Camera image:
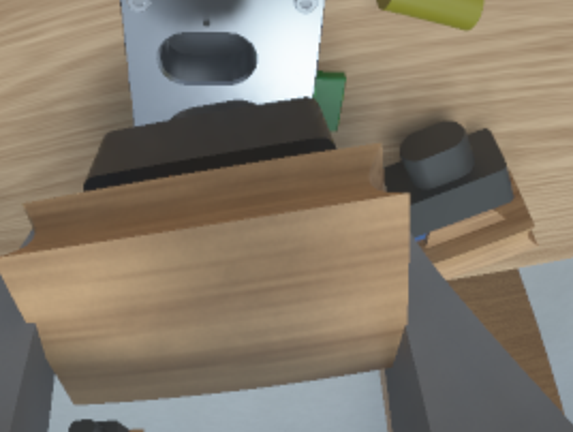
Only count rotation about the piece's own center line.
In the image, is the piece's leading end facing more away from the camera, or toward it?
away
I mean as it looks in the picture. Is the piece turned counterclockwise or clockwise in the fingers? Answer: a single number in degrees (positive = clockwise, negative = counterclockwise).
-11
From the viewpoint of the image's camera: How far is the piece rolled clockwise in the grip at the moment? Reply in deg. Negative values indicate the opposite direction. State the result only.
-11
